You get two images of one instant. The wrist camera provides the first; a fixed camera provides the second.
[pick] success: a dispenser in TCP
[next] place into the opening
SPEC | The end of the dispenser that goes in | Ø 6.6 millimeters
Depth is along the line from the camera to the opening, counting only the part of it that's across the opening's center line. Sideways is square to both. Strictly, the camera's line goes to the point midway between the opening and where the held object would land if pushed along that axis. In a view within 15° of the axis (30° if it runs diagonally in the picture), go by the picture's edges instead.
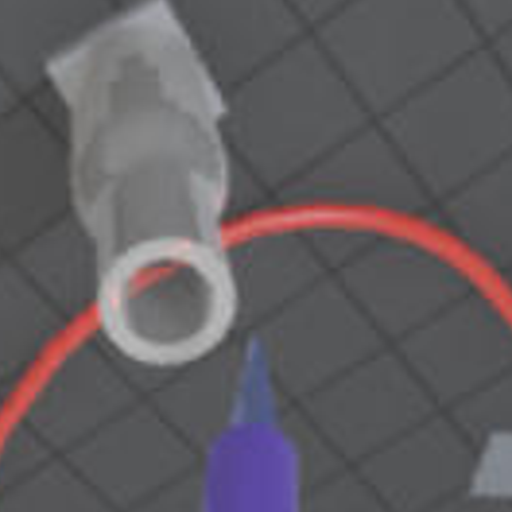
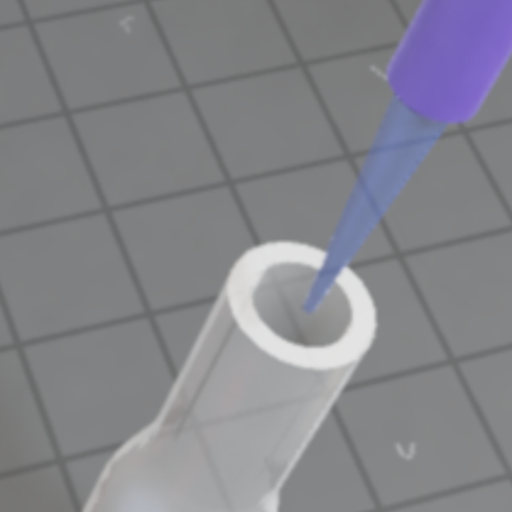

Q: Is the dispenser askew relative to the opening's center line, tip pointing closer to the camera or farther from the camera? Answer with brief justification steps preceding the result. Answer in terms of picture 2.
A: Tip at x=308, y=309
30 mm back along its center line: x=415, y=119
If it were straight, that would be at x=404, y=139
The difference has a component of 24.2 px farther from the camera
At about 6.43 px/mm, that's 24.2 / 6.43 = 3.8 mm
Its rear end leans asin(3.8 / 30) = 7° that way, so its tip points closer to the camera
Final answer: closer
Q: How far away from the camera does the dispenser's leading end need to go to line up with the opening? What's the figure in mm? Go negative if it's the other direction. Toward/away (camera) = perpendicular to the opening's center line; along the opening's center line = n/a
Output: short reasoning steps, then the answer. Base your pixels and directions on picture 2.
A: Picture 2: tip at x=308, y=309, opening at x=302, y=304
Picture 1: tip at x=256, y=341, opening at x=166, y=302
Let g be the gap along the axis, d the offset away from picture 2's camera, and s the offset to the right in picture 2
s ≈ 0.9 mm
In picture 2 it looks -0.1 mm out along the axis: 0.67 g + 0.74 d = -0.1
In picture 1 it looks 11.3 mm across the axis (right is positive): -0.96 d + 0.28 s = 11.3
Solving: g = 12.6 mm, d = -11.5 mm
Final answer: 11.5
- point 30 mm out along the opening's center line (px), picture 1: x=180, y=397
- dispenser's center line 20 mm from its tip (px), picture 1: x=253, y=407
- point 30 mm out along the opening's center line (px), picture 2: x=390, y=147
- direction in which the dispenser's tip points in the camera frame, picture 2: [-0.31, 0.66, 0.69]
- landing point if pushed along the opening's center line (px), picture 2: x=274, y=368
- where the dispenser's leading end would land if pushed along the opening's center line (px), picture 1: x=247, y=305
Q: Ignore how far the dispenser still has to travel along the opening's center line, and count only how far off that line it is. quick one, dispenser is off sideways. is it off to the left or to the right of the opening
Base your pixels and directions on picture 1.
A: to the right
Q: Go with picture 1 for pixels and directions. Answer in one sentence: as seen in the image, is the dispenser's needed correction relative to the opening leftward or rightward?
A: Its needed correction is leftward.
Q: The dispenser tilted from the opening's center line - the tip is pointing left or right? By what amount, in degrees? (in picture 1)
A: 7 deg right
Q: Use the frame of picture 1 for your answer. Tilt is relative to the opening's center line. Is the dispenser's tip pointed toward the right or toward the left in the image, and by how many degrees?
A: Toward the right, 7°
